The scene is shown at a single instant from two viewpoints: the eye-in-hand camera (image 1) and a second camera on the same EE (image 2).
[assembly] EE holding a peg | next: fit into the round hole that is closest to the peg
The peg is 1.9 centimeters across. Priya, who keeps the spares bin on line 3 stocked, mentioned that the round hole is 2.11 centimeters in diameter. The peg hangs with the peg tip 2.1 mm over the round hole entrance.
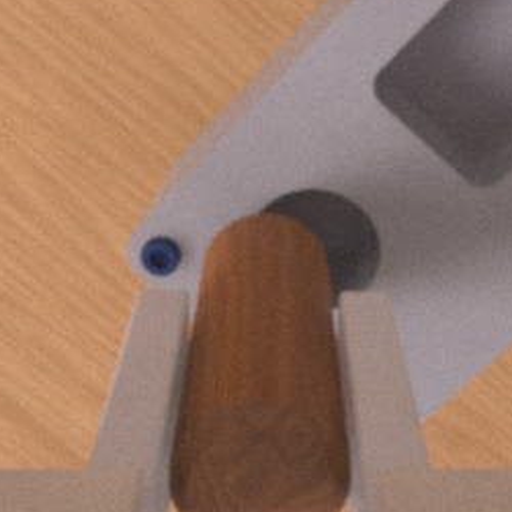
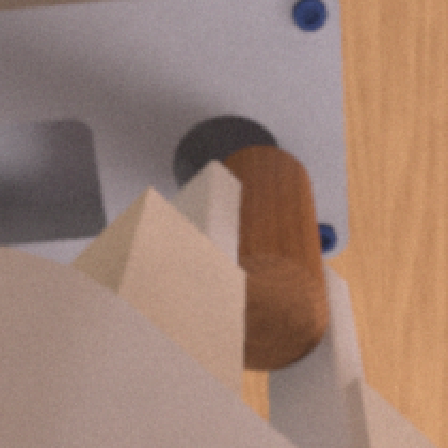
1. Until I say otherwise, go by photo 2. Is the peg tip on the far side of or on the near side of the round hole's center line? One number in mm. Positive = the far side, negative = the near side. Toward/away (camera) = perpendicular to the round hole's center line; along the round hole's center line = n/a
+5
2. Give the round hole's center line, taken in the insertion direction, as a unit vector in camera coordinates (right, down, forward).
[-0.03, -0.43, 0.90]
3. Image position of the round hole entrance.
(228, 166)
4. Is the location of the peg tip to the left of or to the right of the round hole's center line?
Right
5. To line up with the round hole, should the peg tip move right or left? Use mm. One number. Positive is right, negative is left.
-6
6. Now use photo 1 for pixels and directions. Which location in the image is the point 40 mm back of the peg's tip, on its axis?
(261, 431)
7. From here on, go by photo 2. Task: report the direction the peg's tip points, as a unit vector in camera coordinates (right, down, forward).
[0.03, -0.36, 0.93]
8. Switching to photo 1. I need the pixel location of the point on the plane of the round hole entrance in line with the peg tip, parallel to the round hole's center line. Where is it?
(266, 258)
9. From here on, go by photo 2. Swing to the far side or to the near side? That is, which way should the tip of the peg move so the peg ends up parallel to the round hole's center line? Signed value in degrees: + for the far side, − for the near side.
-5
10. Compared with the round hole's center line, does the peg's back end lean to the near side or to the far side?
Near side
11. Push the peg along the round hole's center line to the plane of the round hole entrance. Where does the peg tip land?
(261, 184)
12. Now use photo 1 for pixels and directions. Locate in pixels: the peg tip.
(265, 264)
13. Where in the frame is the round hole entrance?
(313, 251)
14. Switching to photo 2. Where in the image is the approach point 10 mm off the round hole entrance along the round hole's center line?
(230, 189)
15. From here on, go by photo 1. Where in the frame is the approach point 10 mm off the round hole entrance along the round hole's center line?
(309, 282)
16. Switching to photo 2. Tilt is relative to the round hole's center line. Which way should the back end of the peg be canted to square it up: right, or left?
It should be canted right.
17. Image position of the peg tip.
(262, 189)
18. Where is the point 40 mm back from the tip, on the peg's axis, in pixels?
(262, 288)
